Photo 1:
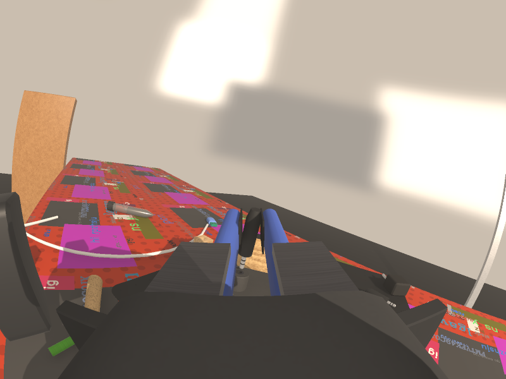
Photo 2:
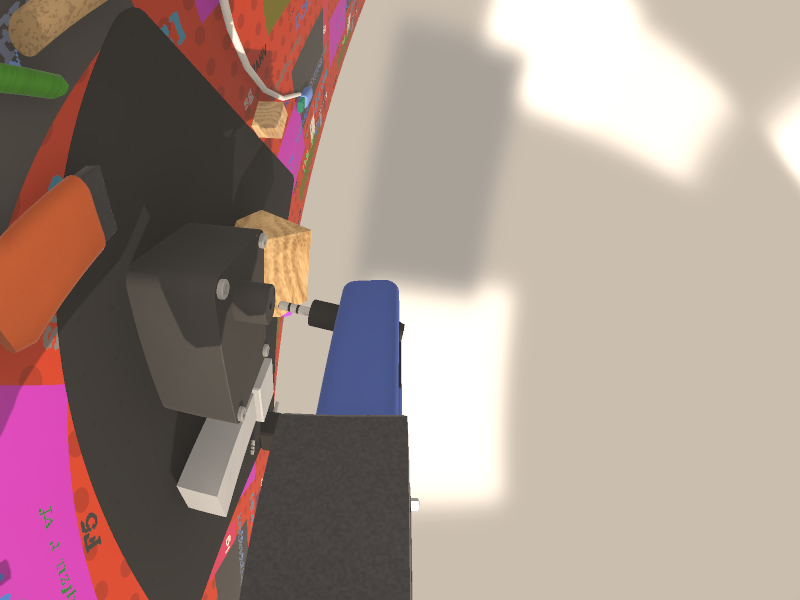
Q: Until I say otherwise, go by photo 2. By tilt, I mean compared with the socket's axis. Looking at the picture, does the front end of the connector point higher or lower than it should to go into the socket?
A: higher

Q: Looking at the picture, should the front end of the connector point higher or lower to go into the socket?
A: lower

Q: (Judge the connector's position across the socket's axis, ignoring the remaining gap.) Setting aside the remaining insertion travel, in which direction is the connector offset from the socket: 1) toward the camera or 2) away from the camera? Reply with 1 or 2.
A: 2

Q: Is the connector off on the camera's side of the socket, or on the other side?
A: the other side

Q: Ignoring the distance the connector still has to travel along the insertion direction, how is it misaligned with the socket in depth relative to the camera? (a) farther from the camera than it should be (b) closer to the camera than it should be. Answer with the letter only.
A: a

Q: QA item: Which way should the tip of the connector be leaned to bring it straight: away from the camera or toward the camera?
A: The tip should be leaned 7° toward the camera.

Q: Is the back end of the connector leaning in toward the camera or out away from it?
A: toward

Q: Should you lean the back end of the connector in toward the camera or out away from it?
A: away
